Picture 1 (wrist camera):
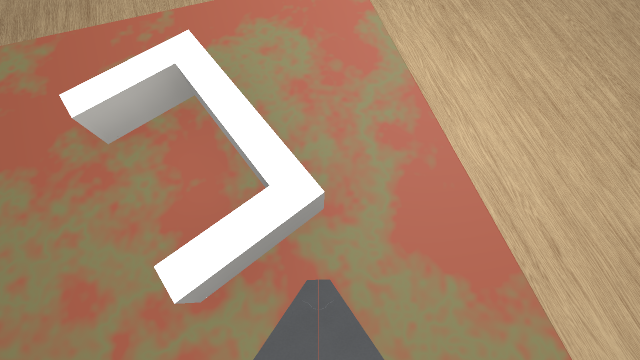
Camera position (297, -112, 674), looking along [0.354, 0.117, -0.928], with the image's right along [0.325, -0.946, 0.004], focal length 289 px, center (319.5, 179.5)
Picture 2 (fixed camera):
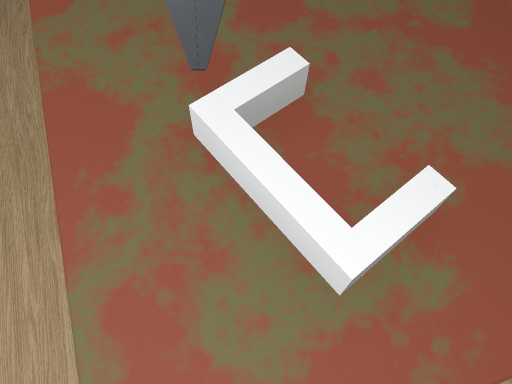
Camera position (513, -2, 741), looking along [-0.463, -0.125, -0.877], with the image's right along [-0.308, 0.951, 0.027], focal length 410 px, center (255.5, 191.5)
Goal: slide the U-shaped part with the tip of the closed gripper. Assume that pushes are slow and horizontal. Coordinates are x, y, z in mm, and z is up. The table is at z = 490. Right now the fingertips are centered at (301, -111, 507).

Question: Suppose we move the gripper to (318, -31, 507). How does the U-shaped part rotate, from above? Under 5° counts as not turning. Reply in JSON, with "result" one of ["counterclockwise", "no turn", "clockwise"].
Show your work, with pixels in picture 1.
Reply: The push goes from (318, 288) to (202, 212).
In picture 1, it goes mostly left.
The center of mass is at (211, 141).
The push's line passes below the center of mass.
Pushing left, below the center of mass, turns it clockwise.
Answer: {"result": "clockwise"}
